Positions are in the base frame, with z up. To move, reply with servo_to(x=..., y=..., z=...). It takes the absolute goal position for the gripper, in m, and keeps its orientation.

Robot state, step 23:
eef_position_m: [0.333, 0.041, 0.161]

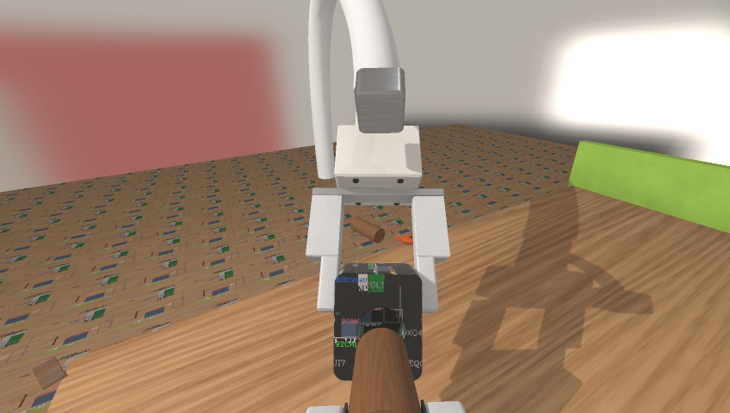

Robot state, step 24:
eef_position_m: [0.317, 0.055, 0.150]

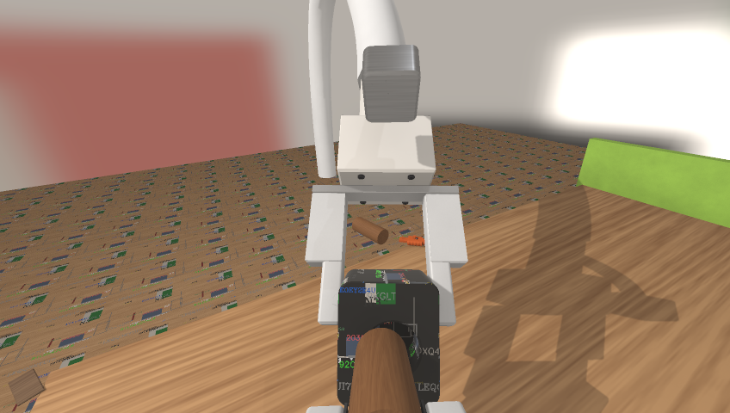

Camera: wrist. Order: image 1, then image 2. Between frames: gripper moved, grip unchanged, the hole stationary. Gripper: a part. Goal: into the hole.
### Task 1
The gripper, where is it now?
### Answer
[0.317, 0.055, 0.150]
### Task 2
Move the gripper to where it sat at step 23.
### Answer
servo_to(x=0.333, y=0.041, z=0.161)
